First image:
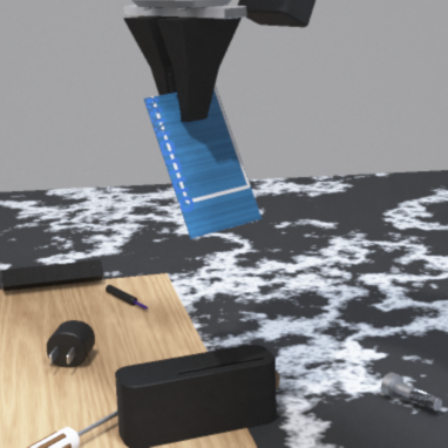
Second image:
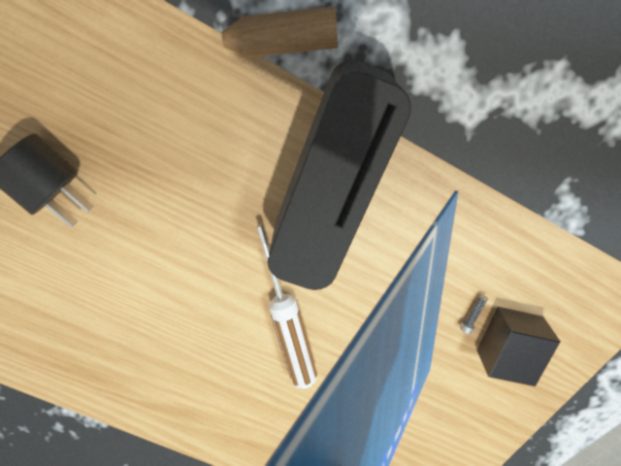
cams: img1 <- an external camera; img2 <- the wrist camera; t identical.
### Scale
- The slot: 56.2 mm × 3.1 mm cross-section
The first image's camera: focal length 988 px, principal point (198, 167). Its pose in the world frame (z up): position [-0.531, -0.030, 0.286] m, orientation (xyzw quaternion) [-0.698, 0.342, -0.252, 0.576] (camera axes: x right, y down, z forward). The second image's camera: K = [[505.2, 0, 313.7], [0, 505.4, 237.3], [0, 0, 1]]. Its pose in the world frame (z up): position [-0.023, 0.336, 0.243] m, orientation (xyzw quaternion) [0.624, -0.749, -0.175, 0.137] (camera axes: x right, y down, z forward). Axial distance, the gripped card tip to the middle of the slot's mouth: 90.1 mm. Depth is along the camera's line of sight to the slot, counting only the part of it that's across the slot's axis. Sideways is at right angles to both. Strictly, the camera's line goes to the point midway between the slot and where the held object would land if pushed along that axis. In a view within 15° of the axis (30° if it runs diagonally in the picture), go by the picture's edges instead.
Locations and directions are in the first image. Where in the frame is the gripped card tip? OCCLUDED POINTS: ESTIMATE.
(227, 228)
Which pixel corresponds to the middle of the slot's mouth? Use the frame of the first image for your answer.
(221, 365)
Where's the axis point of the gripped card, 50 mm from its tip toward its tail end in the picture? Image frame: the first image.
(199, 148)
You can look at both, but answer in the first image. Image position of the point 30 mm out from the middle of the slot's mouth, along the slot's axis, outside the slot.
(219, 319)
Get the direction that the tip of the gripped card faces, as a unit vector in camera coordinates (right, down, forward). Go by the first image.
[0.32, 0.94, -0.14]
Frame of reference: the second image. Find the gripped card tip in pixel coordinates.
(441, 288)
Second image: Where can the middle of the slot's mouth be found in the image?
(364, 169)
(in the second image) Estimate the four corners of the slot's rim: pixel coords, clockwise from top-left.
(388, 103), (395, 106), (342, 227), (335, 225)
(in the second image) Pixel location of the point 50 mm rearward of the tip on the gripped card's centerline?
(374, 420)
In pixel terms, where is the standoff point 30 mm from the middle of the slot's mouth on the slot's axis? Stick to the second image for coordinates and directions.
(370, 194)
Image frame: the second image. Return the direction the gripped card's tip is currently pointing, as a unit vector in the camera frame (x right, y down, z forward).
[0.44, -0.39, 0.80]
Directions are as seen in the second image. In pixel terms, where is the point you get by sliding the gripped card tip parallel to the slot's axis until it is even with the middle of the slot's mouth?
(395, 175)
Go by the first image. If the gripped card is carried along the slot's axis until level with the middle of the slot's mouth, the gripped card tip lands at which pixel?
(232, 372)
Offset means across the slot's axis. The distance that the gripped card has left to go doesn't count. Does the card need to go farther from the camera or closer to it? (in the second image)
Closer to the camera, by 7.3 mm.
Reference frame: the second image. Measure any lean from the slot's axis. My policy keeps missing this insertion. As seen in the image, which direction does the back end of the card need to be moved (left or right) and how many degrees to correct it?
Right, 24 degrees
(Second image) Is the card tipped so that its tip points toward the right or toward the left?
Its tip points toward the right.
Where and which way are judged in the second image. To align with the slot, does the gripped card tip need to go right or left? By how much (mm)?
left, 11.6 mm
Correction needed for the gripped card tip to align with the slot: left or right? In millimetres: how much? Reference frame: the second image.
left, 11.6 mm
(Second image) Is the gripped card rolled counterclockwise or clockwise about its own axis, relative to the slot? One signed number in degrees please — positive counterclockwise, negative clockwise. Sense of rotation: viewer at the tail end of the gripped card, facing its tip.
19
